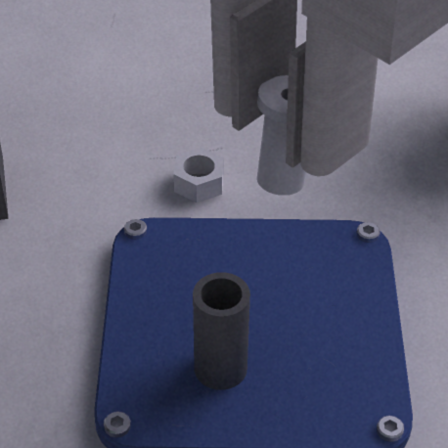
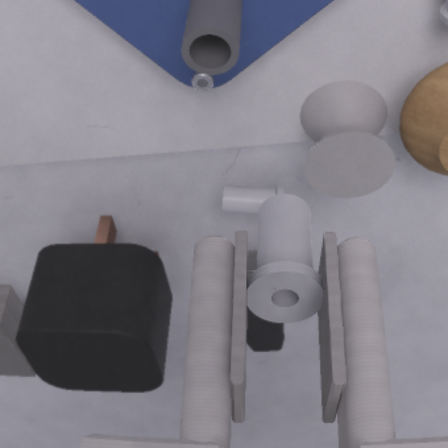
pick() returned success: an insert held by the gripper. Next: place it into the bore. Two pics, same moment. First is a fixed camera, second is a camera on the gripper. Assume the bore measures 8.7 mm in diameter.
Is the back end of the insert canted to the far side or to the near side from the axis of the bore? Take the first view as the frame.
Far side
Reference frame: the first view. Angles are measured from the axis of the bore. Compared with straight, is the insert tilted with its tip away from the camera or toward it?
It's tilted with its tip toward the camera.
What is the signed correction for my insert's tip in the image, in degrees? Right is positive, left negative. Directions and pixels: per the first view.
4°
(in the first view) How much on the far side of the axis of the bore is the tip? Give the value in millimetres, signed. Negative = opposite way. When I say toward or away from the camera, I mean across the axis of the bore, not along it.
-10.5
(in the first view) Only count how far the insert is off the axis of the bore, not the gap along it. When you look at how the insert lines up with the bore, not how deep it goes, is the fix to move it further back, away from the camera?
Yes
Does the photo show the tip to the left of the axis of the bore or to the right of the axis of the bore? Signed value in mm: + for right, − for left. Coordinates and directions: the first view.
10.5
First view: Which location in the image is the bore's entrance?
(221, 293)
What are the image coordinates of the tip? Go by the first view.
(280, 180)
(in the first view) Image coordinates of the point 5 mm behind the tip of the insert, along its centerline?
(283, 157)
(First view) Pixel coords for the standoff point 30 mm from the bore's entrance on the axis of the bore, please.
(222, 191)
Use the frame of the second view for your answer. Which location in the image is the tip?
(284, 213)
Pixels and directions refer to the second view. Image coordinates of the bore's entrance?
(210, 51)
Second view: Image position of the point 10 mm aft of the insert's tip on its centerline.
(284, 258)
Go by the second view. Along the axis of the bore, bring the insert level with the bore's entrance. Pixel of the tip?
(281, 55)
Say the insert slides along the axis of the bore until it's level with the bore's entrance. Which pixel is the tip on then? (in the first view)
(270, 335)
